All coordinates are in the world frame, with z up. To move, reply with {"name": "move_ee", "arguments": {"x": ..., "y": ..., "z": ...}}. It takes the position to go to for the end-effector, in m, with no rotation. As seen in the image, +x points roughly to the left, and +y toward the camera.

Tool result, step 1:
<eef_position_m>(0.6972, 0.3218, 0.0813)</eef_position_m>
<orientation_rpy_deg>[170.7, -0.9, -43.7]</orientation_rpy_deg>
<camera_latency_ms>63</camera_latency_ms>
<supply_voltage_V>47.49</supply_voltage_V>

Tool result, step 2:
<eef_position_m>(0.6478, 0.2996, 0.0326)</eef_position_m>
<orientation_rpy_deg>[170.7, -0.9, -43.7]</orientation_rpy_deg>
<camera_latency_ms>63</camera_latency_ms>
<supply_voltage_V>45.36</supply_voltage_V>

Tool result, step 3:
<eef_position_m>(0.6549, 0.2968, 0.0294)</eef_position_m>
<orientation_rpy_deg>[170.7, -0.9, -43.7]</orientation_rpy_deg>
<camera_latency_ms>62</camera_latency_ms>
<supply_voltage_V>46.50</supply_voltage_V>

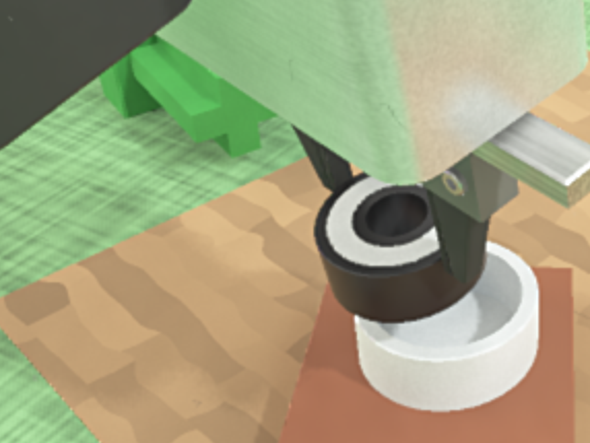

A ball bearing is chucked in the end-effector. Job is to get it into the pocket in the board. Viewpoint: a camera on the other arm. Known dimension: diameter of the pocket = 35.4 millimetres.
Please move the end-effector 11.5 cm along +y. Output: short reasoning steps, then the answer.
Now at (0.6549, 0.2968, 0.0294)
Move by (0.0000, 0.1150, 0.0000)
x: 0.6549 + 0.0000 = 0.6549
y: 0.2968 + 0.1150 = 0.4118
z: 0.0294 + 0.0000 = 0.0294
So: {"name": "move_ee", "arguments": {"x": 0.6549, "y": 0.4118, "z": 0.0294}}

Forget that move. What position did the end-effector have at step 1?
(0.6972, 0.3218, 0.0813)

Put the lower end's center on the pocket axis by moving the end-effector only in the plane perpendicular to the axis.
{"name": "move_ee", "arguments": {"x": 0.6473, "y": 0.2931, "z": 0.0294}}
